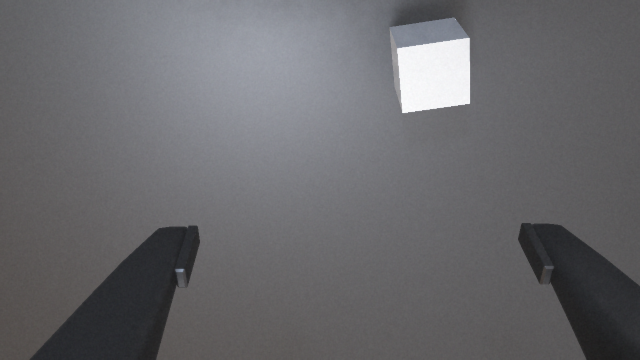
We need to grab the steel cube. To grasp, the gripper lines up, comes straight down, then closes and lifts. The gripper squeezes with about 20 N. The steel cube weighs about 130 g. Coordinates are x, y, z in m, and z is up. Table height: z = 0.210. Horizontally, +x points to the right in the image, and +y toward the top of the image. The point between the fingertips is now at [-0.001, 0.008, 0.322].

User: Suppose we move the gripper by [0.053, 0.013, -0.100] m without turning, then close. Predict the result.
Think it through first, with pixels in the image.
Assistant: Open fingertips: [378, 48] and [582, 47]
Their height above the table: 0.012 m
Way in: clear.
The fingers overlap it by 0.014 m from their tips.
Width at the pads: 0.026 m
Once gripped, the pads press on it about 5° from head-on.
Weight: about 130 g
Center of mass: [428, 64], 0.006 m horizontally from the middle of where it's gripped
The pads can hold that.
Answer: It's held firmly, and lifts cleanly.

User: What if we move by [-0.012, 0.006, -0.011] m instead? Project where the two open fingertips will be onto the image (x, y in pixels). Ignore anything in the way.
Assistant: [156, 187] and [462, 185]

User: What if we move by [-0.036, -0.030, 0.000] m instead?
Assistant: [82, 320] and [369, 318]
